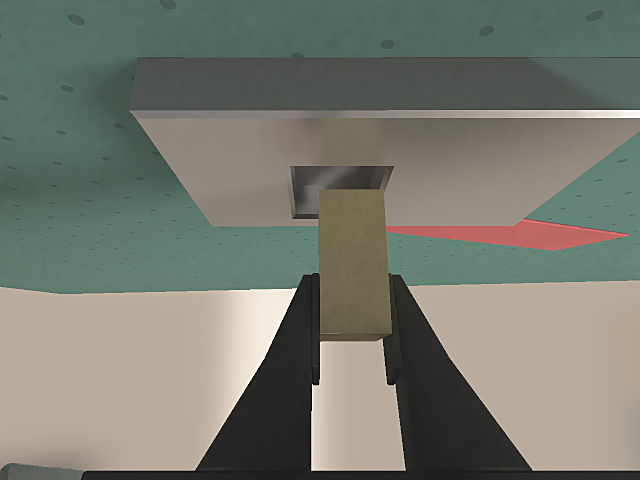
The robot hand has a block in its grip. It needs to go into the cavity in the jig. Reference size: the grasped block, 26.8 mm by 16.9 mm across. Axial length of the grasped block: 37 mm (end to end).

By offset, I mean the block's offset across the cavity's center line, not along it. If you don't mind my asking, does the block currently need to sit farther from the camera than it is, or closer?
closer

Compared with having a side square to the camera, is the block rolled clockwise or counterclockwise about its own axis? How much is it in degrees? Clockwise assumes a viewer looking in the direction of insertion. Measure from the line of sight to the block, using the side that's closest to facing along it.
5 deg clockwise
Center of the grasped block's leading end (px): x=347, y=208
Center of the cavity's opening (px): x=335, y=196
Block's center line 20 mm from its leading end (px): x=349, y=275
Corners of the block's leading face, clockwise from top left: x=319, y=189, x=383, y=189, x=370, y=223, x=318, y=223
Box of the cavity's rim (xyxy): [289, 168, 388, 217]
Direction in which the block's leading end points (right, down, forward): [0.00, -0.95, 0.30]
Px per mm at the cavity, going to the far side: 1.4
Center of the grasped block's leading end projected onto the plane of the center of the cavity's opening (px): x=347, y=198
